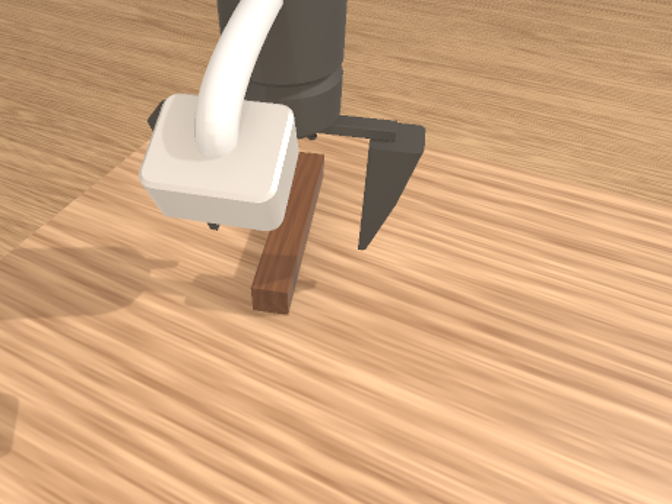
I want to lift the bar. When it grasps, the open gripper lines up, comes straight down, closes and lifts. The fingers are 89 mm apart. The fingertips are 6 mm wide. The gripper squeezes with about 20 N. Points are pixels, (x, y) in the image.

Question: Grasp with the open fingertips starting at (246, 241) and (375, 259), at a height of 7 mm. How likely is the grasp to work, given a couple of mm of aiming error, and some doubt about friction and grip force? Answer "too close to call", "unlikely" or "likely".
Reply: likely
